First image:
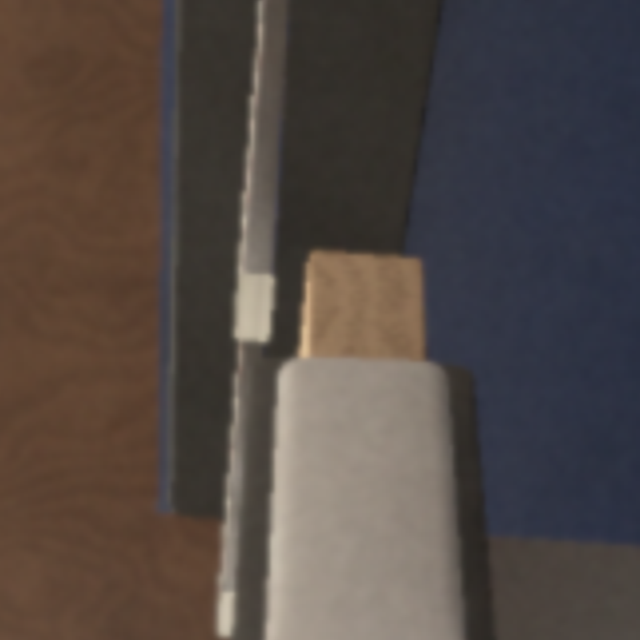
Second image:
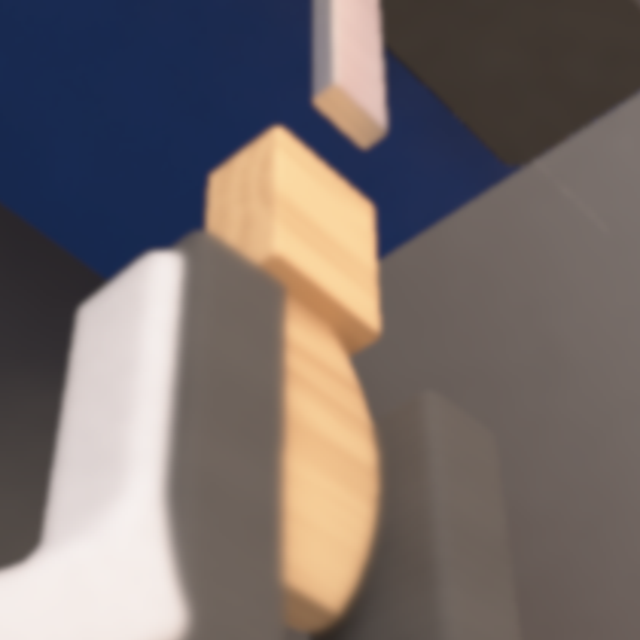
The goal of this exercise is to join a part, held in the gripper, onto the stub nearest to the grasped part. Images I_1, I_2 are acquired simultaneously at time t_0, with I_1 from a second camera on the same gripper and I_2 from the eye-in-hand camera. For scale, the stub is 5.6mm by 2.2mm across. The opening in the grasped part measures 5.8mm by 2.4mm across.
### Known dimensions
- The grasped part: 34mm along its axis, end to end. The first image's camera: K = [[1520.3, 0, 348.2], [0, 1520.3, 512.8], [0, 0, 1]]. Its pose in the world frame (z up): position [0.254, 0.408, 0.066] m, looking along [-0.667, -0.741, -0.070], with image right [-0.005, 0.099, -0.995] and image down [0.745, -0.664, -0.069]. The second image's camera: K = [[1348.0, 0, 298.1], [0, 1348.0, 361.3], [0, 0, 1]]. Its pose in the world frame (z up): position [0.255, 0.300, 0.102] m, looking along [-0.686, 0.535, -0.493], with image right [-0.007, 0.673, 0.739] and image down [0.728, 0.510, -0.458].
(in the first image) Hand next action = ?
Shift the part 6.7 mm left and 1.0 mm farther from the camera. Then slide it straight on.

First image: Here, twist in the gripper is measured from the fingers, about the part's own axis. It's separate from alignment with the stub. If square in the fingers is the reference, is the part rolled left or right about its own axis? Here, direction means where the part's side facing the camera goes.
right

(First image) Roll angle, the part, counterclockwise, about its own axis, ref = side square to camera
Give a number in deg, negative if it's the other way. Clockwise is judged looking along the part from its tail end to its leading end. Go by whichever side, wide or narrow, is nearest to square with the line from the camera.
-6
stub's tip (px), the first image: (254, 307)
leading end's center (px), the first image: (358, 316)
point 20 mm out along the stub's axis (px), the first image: (237, 544)
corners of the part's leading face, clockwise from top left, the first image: (310, 247), (423, 256), (403, 380), (298, 373)
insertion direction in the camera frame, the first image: [0.00, -0.74, 0.67]
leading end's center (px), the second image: (292, 191)
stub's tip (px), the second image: (350, 116)
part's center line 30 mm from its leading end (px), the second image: (290, 537)
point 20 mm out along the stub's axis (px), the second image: (356, 320)
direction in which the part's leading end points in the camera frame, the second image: [0.00, -0.74, 0.68]
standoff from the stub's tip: 1.6 mm
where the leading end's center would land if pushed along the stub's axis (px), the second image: (292, 177)
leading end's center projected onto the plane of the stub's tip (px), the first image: (358, 300)

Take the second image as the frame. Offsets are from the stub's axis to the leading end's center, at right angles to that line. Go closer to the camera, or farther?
Closer.

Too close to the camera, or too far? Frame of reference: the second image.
Too far.

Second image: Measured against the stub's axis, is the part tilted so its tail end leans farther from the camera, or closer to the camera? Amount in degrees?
farther, 1°
